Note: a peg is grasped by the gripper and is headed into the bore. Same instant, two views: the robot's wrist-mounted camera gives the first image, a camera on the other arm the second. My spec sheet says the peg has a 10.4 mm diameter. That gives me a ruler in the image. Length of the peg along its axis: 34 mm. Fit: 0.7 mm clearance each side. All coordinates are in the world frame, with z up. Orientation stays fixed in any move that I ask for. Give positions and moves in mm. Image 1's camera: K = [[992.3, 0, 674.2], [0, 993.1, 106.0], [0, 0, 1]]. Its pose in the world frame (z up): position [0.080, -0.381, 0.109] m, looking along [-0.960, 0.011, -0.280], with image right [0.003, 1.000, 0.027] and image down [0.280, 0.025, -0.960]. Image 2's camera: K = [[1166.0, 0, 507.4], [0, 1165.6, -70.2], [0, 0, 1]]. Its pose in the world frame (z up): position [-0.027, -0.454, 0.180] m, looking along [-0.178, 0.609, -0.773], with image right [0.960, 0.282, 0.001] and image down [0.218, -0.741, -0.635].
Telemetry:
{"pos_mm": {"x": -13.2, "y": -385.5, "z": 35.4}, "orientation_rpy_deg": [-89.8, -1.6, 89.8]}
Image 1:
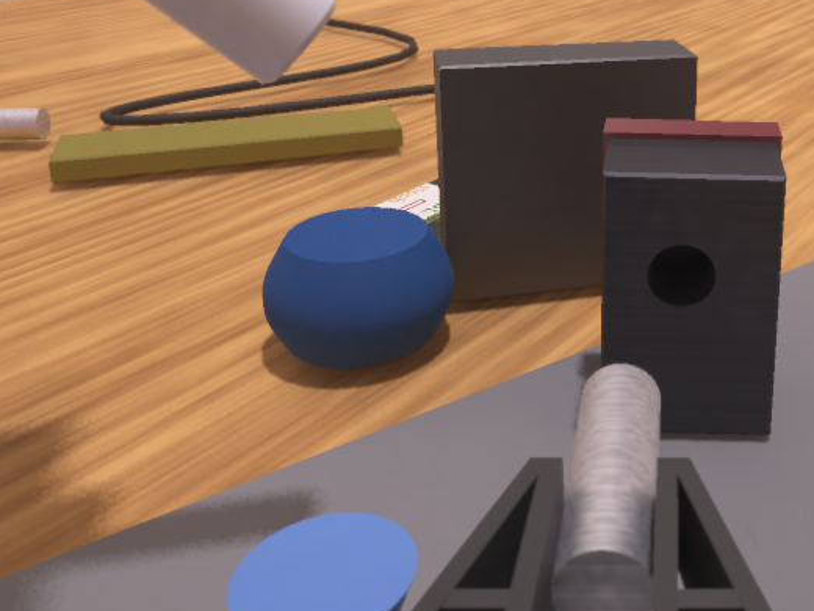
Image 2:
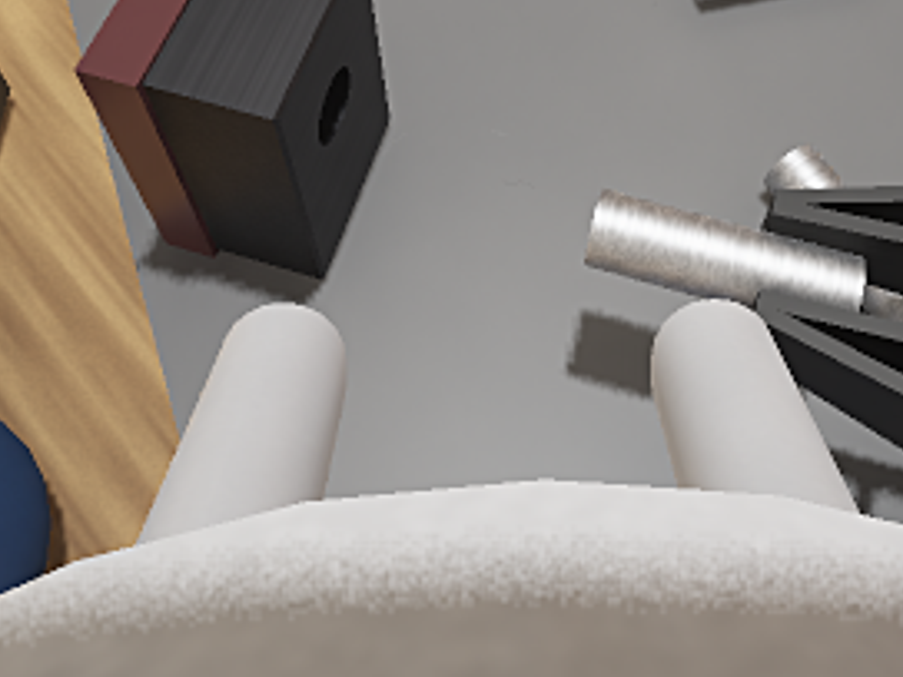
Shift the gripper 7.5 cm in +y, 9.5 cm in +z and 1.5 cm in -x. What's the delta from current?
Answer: {"x": -15.0, "y": 75.0, "z": 95.0}
